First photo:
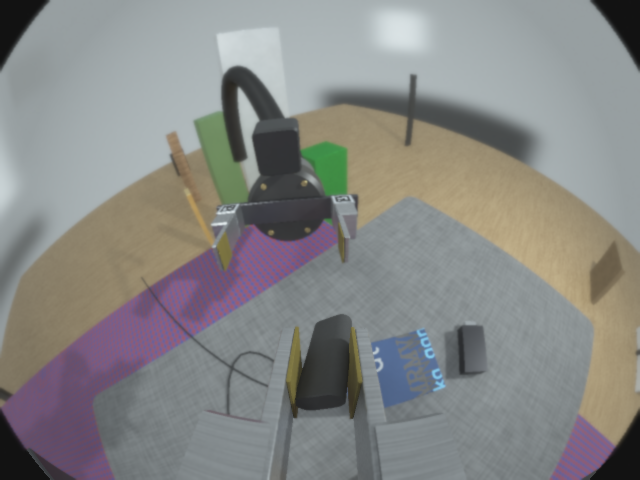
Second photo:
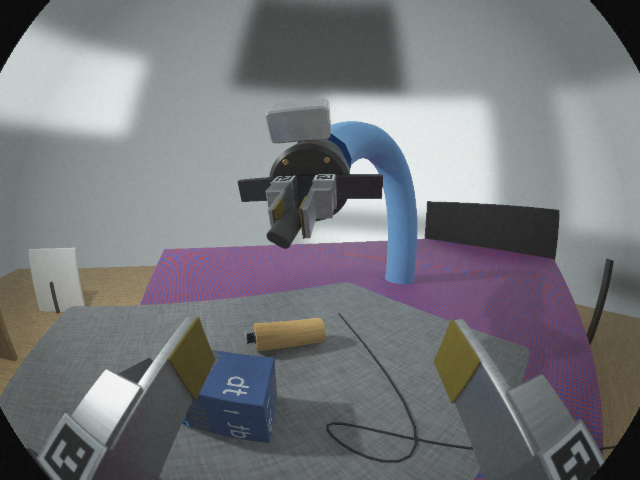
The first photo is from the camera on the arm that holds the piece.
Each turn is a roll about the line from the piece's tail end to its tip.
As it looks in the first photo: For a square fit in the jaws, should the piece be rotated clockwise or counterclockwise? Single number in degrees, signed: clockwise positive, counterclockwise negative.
29
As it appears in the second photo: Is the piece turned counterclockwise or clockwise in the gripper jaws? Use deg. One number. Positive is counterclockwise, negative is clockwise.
-29
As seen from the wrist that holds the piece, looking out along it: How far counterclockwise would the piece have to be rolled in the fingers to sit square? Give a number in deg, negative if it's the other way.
-29
